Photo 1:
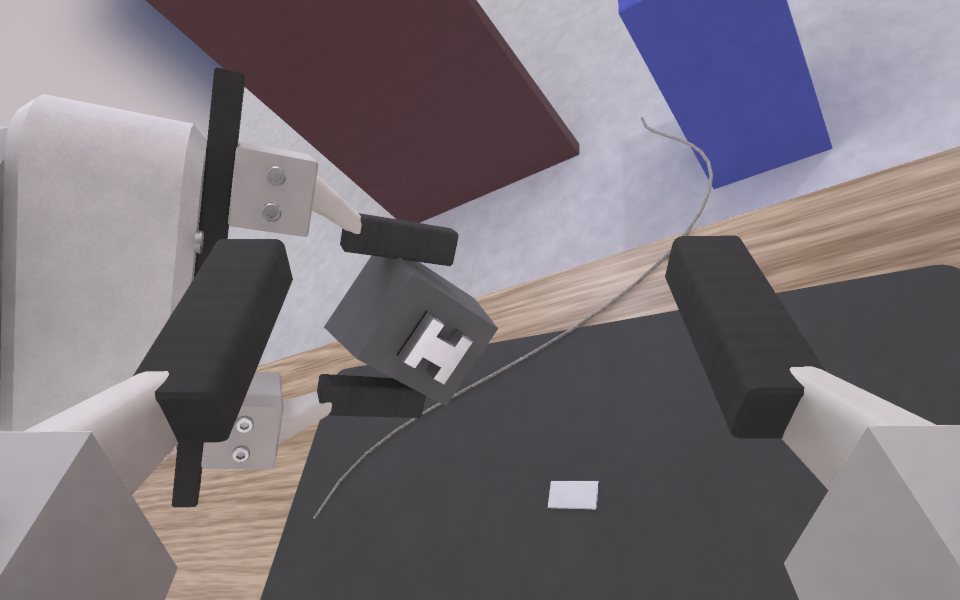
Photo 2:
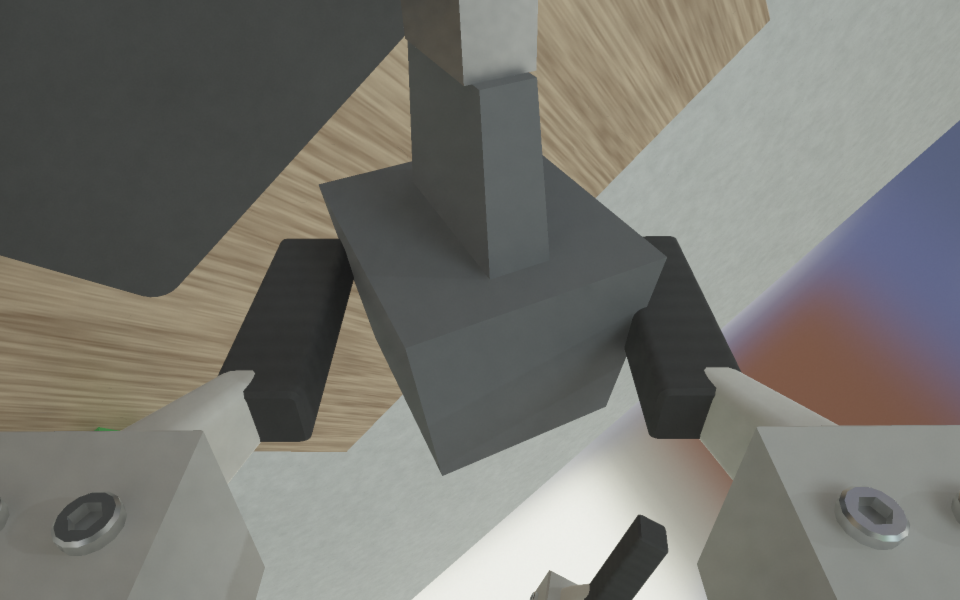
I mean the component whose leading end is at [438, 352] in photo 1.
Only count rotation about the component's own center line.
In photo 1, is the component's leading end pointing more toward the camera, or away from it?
toward
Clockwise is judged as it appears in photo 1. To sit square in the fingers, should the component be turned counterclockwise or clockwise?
counterclockwise
